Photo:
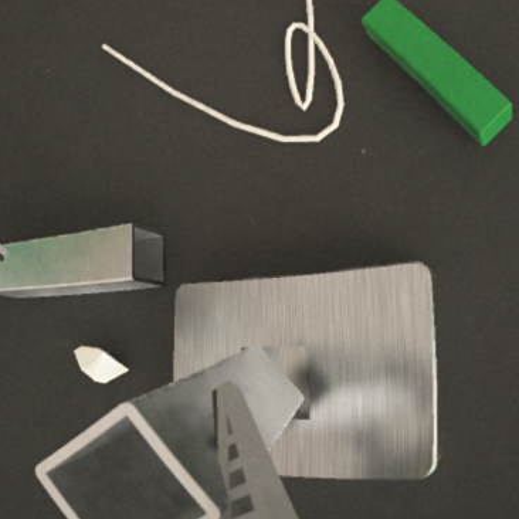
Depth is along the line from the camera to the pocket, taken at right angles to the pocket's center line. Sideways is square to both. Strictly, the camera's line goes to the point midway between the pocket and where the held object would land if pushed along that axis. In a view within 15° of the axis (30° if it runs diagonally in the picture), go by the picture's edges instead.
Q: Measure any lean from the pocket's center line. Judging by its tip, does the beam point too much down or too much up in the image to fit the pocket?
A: up
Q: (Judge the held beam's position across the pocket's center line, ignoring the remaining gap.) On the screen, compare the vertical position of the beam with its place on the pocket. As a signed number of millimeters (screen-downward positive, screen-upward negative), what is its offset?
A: +2.8 mm
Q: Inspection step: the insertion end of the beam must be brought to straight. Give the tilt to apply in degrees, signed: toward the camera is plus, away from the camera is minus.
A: 11°
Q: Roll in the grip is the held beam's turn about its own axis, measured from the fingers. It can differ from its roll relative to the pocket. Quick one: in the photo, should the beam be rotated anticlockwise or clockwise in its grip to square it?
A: It should be rotated clockwise in its grip.
